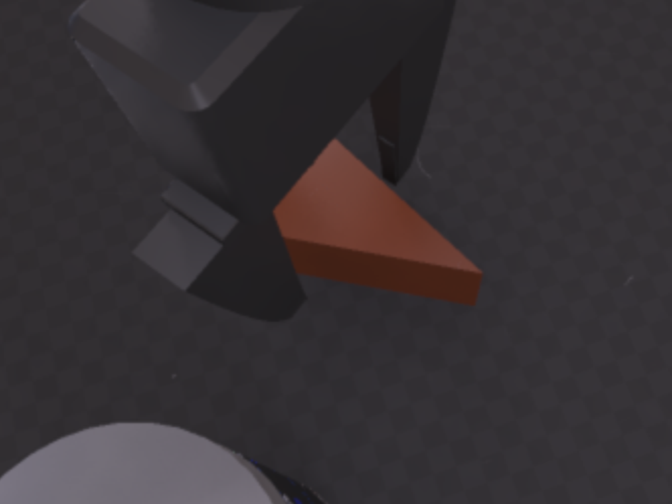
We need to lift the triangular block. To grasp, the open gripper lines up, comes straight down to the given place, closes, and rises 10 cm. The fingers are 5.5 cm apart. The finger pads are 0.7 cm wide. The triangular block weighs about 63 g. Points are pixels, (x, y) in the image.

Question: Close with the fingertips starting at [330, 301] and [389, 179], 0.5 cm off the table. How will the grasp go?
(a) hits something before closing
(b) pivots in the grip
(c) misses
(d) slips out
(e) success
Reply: e
